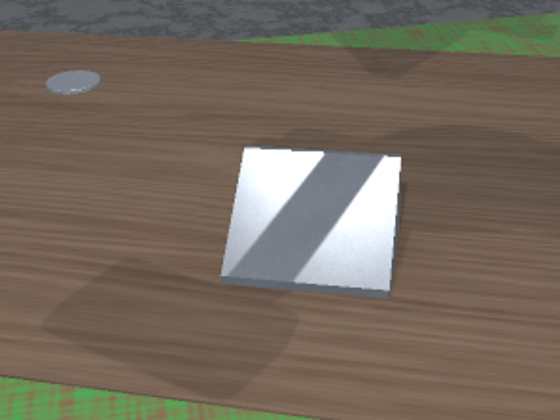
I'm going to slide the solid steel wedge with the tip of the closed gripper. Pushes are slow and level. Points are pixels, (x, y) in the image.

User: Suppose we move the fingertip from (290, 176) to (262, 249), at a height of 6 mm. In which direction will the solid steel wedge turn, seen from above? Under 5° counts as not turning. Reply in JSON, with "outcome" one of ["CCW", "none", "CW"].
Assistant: {"outcome": "CCW"}
